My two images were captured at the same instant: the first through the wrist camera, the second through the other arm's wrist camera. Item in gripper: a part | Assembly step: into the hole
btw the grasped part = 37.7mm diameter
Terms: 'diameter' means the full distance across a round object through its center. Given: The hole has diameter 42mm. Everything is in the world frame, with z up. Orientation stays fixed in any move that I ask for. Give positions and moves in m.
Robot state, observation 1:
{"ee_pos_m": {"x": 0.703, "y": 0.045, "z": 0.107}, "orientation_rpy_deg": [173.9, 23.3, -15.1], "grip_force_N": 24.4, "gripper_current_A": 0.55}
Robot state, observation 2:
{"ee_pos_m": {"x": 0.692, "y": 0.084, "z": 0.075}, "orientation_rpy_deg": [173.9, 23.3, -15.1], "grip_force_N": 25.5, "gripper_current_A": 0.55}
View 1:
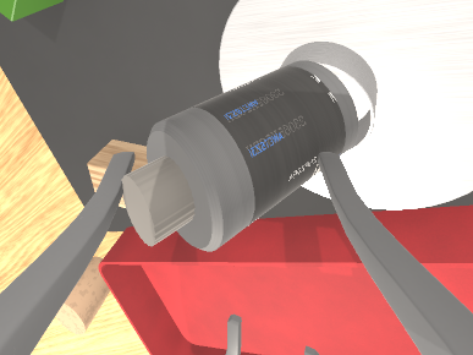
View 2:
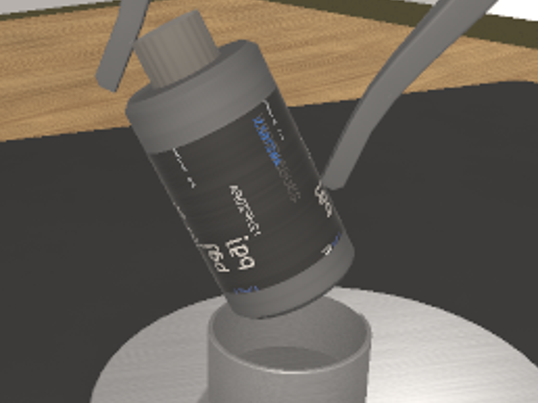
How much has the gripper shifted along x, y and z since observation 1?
{"x": -0.011, "y": 0.039, "z": -0.032}
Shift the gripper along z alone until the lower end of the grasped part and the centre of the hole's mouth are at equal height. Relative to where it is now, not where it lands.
{"x": 0.000, "y": 0.000, "z": -0.009}
